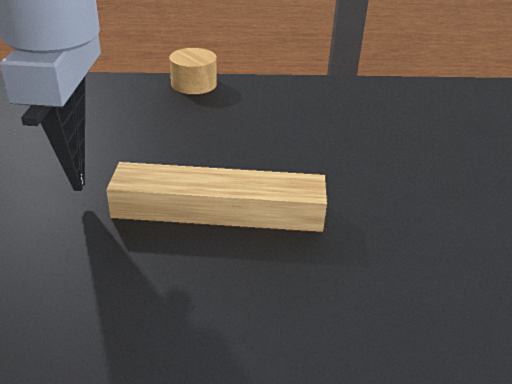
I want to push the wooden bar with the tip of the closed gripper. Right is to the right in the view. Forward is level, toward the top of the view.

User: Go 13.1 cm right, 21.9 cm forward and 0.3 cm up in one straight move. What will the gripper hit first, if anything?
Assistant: Nothing
